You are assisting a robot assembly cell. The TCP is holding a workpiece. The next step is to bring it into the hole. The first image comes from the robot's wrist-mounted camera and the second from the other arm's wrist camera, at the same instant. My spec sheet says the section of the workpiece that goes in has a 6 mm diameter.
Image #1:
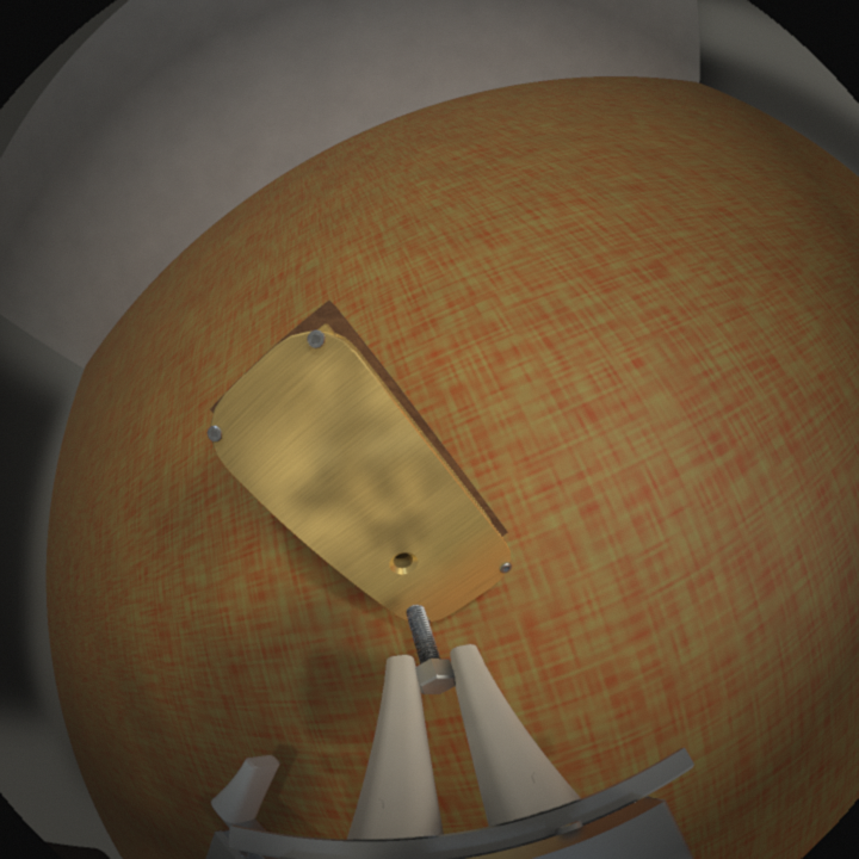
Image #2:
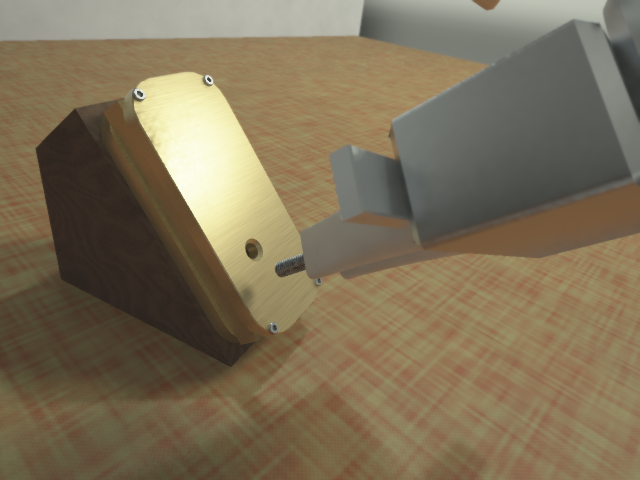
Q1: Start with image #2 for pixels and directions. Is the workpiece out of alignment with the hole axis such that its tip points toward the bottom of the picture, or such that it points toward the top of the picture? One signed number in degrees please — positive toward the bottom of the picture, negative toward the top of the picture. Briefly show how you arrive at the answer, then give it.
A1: Tip at [279, 269]
10 mm back along its center line: [300, 262]
If it were straight, that would be at [299, 262]
The difference has a component of 0.2 px toward the bottom of the picture
At about 2.85 px/mm, that's 0.2 / 2.85 = 0.1 mm
Its rear end leans asin(0.1 / 10) = 1° that way, so its tip points toward the top of the picture
Answer: -1

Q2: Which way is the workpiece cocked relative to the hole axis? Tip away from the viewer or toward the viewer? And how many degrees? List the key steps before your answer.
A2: Tip at [279, 269]
10 mm back along its center line: [300, 262]
If it were straight, that would be at [299, 262]
The difference has a component of 0.4 px away from the viewer
At about 1.8 px/mm, that's 0.4 / 1.8 = 0.2 mm
Its rear end leans asin(0.2 / 10) = 1° that way, so its tip points toward the viewer
Answer: 1° toward

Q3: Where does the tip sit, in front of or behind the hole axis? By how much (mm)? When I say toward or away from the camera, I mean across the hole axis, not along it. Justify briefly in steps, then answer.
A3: Image #2: tip at [279, 269], hole at [254, 249]
Image #1: tip at [415, 610], hole at [403, 563]
Let g be the gap along the axis, d the offset away from image #2's camera, and s the offset downward in image #2
s ≈ 10.4 mm
In image #2 it looks 5.8 mm out along the axis: 0.72 g + 0.69 d - 0.03 s = 5.8
In image #1 it looks -0.2 mm across the axis (right is positive): 0.97 d + 0.25 s = -0.2
Solving: g = 11.3 mm, d = -2.9 mm
Answer: 2.9 mm in front

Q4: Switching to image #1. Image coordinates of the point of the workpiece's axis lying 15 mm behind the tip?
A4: [426, 647]

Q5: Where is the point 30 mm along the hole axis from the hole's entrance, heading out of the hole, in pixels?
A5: [422, 636]

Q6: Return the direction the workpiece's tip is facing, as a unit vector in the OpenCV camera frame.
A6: [-0.24, -0.35, 0.90]

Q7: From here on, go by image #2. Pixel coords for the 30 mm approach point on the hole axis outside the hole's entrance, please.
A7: [312, 226]

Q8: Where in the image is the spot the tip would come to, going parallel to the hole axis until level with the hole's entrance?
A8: [258, 277]

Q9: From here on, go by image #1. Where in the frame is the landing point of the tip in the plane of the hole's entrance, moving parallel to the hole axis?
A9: [408, 586]

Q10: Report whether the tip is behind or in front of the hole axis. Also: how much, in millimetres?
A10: 10.8 mm behind
